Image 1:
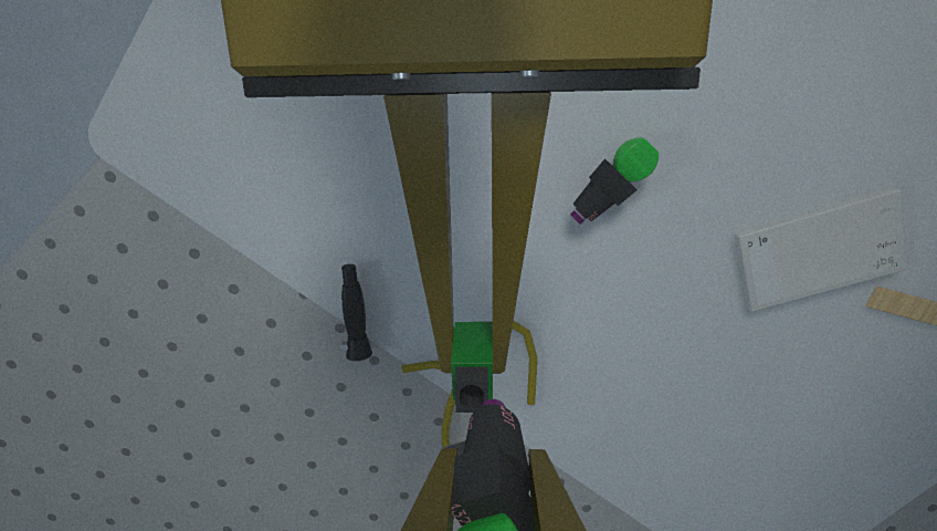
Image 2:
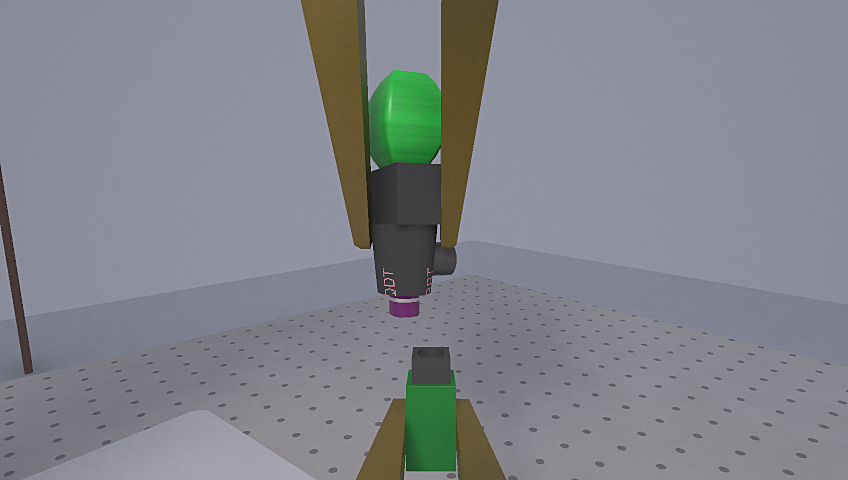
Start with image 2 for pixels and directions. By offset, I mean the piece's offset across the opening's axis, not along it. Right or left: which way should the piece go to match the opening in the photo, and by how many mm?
Right, 7.6 mm
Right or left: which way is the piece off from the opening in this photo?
It's off to the left.
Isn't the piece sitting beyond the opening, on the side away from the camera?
No
